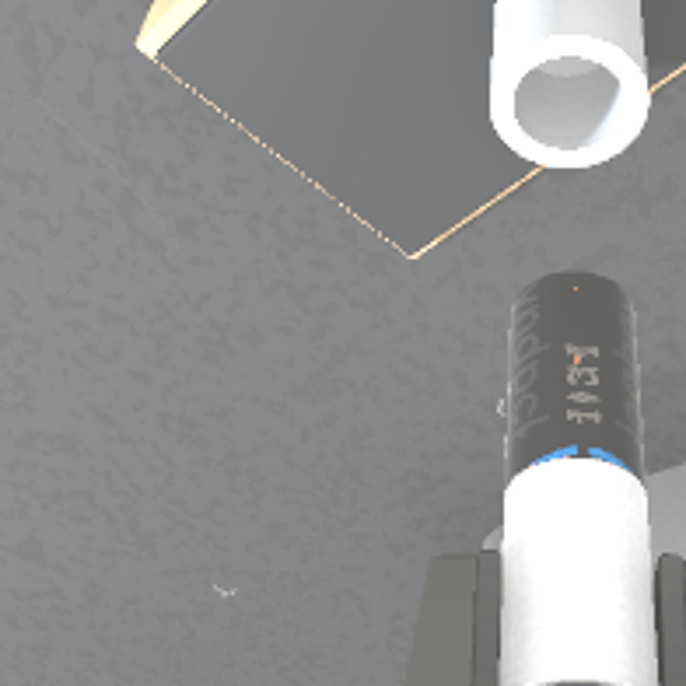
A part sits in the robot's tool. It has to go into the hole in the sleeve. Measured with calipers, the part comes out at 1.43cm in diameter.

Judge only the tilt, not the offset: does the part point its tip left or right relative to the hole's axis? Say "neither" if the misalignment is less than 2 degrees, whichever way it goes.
neither
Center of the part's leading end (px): (572, 313)
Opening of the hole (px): (569, 104)
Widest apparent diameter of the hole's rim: 113 px
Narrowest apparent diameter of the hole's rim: 94 px
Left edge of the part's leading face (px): (510, 315)
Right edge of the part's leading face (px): (634, 312)
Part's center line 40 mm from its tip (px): (577, 618)
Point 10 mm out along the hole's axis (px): (569, 149)
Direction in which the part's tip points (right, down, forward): [0.03, -0.73, 0.68]
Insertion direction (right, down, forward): [0.03, -0.73, 0.68]
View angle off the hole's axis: 35.4 degrees

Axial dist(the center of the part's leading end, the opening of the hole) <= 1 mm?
No
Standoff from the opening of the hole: 41.0 mm
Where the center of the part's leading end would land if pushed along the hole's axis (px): (569, 104)
